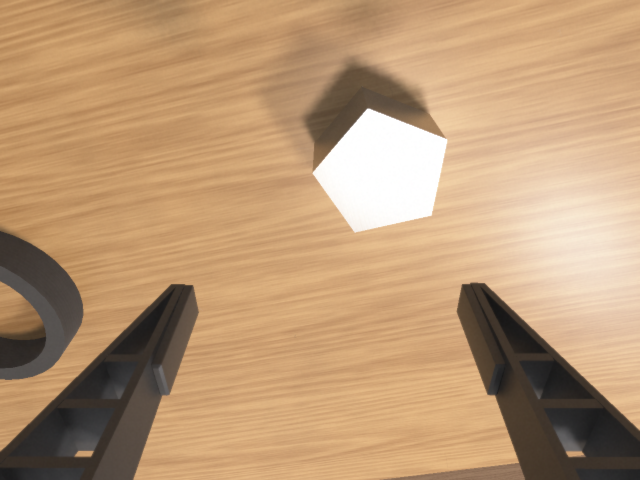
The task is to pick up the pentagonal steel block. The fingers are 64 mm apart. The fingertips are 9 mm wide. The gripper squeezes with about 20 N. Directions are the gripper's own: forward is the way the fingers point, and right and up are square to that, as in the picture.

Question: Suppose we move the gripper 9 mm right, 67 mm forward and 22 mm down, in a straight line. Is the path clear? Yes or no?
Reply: Yes

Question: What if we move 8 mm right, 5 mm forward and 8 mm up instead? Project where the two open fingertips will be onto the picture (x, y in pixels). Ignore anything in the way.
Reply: (228, 259) and (490, 257)

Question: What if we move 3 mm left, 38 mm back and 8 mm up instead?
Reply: (114, 406) and (503, 406)

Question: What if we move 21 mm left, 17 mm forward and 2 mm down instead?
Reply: (137, 265) and (365, 264)

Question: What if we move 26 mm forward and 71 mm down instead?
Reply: (243, 399) and (412, 399)
